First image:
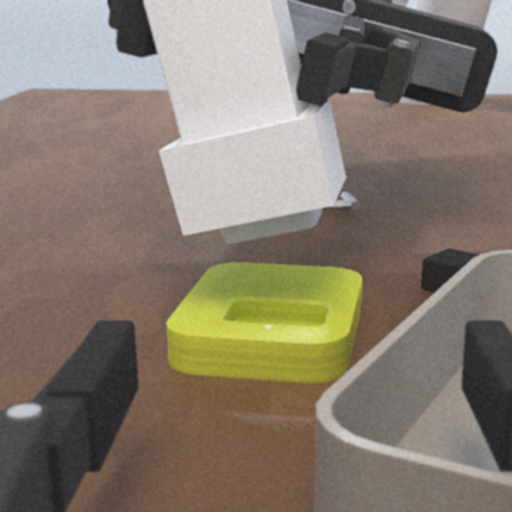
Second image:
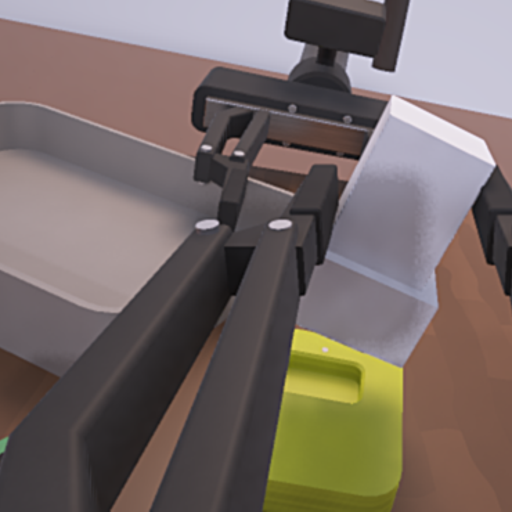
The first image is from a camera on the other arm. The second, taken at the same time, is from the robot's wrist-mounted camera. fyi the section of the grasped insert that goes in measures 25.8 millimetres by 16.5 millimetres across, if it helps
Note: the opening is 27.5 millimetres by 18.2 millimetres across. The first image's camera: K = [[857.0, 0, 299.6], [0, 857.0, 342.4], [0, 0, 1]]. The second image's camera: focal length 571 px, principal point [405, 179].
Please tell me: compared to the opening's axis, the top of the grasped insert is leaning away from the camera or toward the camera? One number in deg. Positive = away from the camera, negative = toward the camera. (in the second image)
0

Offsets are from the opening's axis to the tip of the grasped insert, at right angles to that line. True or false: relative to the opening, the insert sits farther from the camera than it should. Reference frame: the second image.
False
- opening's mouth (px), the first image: [276, 310]
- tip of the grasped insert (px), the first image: [274, 228]
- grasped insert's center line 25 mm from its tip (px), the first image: [251, 136]
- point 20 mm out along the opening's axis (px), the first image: [276, 240]
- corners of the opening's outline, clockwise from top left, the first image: [234, 296], [330, 302], [322, 325], [220, 319]
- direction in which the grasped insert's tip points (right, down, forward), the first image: [0.23, 0.91, 0.34]
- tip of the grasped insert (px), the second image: [334, 324]
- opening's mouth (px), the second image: [319, 375]
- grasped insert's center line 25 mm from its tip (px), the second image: [370, 258]
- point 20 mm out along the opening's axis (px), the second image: [330, 323]
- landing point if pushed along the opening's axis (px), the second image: [321, 383]
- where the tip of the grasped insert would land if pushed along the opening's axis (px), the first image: [274, 305]

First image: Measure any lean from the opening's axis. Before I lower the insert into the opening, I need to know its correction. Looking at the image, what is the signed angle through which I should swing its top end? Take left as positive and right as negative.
-14°

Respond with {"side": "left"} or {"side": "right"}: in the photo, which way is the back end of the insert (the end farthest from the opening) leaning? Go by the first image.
{"side": "left"}
